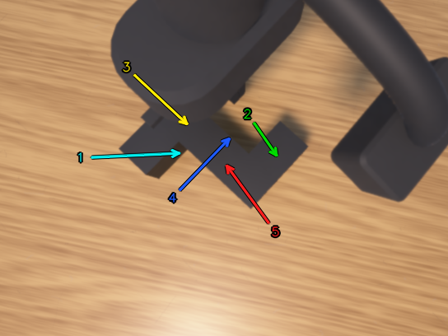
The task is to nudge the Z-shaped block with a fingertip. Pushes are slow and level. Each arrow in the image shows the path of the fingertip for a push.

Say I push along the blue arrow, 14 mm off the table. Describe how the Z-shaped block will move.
It slides along with almost no turn.
